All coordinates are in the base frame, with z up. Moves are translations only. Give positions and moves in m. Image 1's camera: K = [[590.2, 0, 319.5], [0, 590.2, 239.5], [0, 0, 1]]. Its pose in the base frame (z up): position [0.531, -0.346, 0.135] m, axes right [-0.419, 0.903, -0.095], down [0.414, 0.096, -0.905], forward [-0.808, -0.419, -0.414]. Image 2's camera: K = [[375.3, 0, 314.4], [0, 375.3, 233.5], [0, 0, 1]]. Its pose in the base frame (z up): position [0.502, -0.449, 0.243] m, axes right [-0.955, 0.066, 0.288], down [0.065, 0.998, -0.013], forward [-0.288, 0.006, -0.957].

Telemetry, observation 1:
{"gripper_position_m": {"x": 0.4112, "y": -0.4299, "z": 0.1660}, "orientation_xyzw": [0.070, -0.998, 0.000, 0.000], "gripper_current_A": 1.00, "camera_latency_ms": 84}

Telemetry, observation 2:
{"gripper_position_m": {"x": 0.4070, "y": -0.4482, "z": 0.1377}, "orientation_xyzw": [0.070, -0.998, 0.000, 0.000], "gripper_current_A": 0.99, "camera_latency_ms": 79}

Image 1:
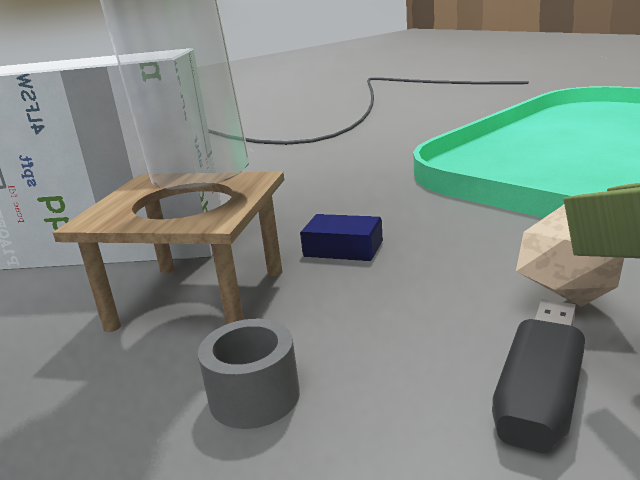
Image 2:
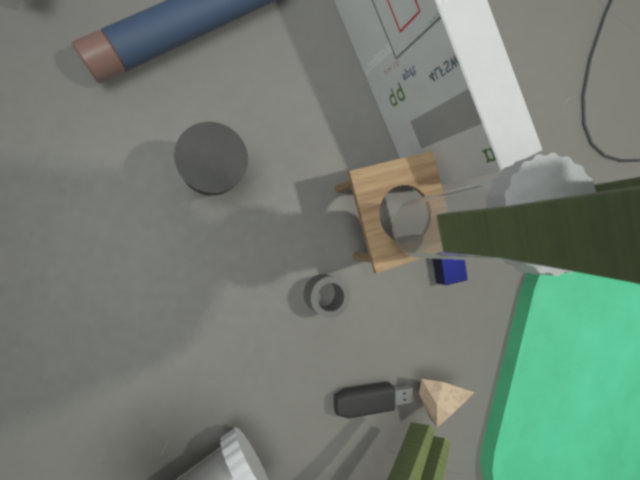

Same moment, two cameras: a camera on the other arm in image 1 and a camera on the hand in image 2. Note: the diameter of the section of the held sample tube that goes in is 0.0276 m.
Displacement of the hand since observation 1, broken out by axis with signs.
{"x": -0.0042, "y": -0.0183, "z": -0.0283}
